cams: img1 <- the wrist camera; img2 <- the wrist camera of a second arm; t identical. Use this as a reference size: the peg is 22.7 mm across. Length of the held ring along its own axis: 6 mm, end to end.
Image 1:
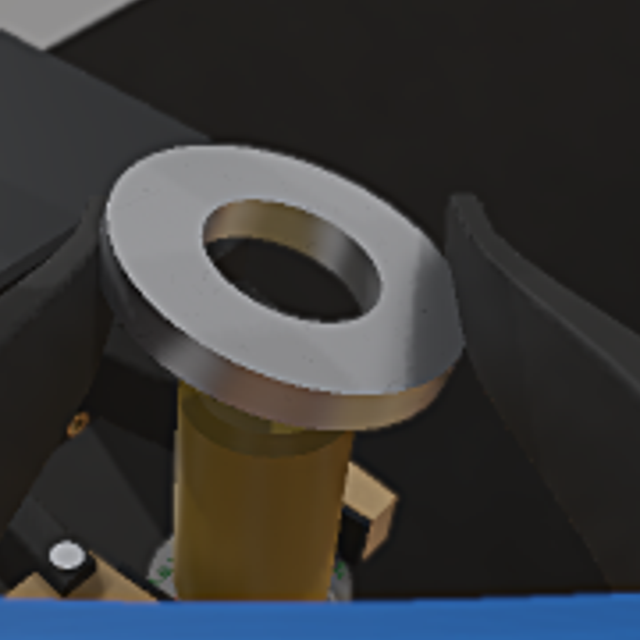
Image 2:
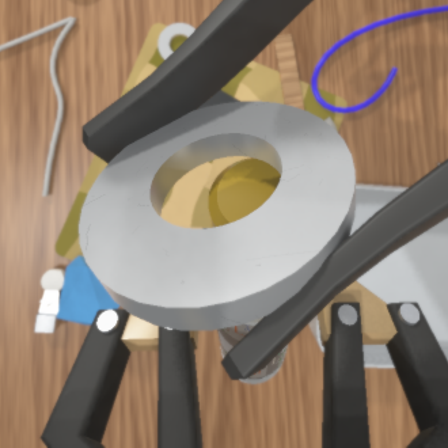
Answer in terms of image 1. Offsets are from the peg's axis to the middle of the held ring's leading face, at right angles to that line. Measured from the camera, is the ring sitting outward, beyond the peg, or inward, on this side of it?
Outward

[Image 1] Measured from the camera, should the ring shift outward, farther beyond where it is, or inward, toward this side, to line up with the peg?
Inward

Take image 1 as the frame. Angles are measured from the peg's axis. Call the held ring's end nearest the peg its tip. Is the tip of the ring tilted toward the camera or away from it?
toward

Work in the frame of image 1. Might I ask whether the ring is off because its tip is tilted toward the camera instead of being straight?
Yes

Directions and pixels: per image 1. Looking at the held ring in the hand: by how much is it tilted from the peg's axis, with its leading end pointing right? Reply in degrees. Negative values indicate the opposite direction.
-16

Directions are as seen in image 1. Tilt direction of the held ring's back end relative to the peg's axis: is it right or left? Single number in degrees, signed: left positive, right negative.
-16
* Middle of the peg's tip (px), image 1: [269, 382]
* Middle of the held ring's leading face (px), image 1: [276, 296]
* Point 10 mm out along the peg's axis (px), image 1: [275, 321]
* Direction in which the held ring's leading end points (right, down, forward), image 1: [-0.33, 0.80, 0.51]
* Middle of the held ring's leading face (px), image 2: [223, 198]
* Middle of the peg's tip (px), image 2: [261, 193]
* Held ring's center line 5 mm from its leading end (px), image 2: [217, 179]
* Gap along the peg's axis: 6.6 mm
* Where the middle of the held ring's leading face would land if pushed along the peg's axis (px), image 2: [225, 215]
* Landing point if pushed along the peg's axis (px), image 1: [272, 335]
